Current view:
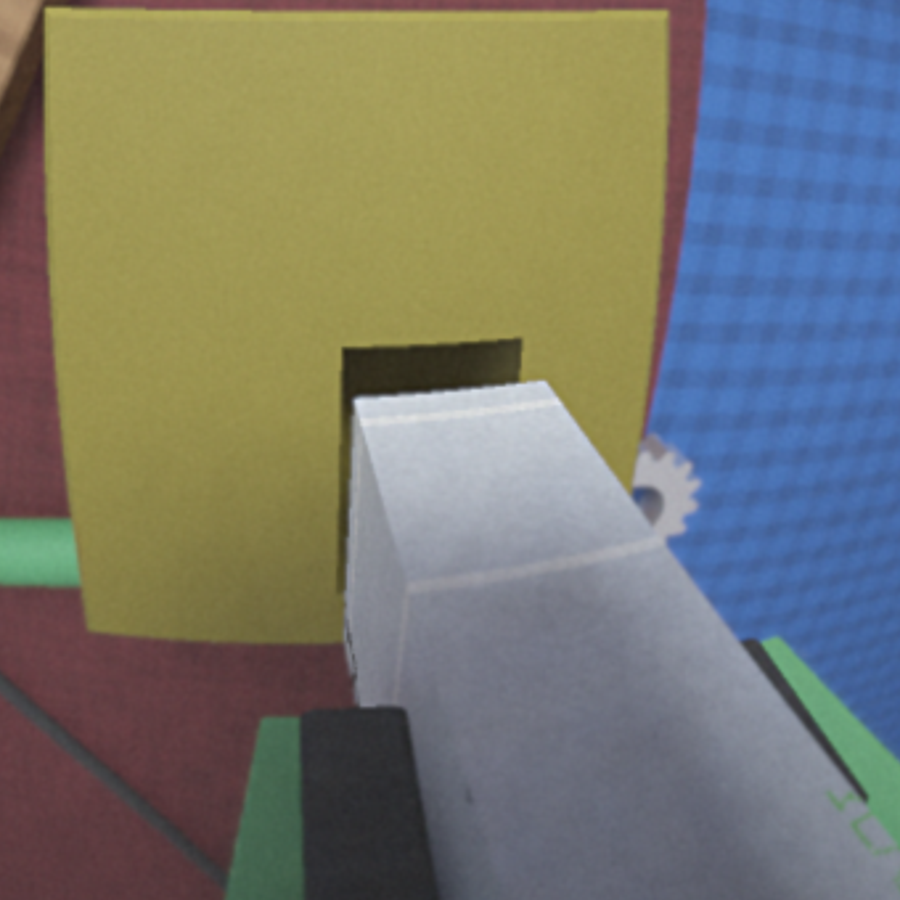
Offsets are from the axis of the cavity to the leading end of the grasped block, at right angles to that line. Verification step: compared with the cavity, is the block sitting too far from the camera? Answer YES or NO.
NO

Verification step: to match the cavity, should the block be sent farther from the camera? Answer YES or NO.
YES

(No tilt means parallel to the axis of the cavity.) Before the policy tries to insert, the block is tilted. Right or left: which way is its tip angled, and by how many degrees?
Left, 1.8 degrees

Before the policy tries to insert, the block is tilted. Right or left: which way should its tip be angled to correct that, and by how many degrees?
Right, 1.8 degrees

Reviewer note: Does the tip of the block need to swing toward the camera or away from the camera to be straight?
The tip needs to swing 6.8° away from the camera.
